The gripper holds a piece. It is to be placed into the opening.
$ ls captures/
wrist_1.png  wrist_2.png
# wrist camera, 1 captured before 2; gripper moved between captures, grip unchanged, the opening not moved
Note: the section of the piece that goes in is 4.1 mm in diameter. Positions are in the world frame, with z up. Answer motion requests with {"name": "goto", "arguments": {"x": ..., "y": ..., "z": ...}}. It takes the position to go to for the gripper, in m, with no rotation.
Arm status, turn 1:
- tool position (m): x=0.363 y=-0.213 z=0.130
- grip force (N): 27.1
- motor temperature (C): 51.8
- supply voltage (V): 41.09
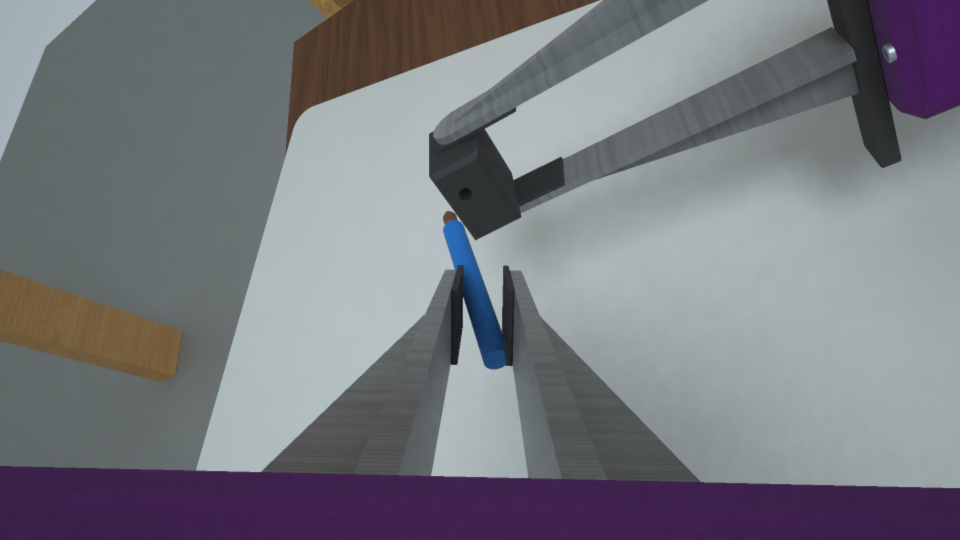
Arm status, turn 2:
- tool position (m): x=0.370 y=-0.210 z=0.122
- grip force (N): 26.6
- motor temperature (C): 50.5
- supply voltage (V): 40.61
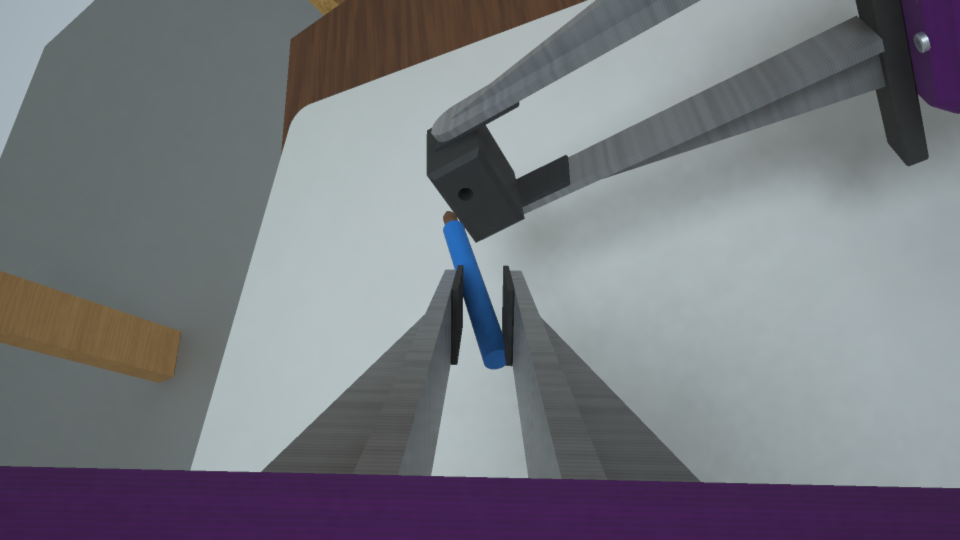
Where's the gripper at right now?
x=0.370 y=-0.210 z=0.122
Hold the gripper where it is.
{"name": "goto", "arguments": {"x": 0.370, "y": -0.210, "z": 0.122}}
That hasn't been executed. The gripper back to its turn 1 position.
{"name": "goto", "arguments": {"x": 0.363, "y": -0.213, "z": 0.130}}
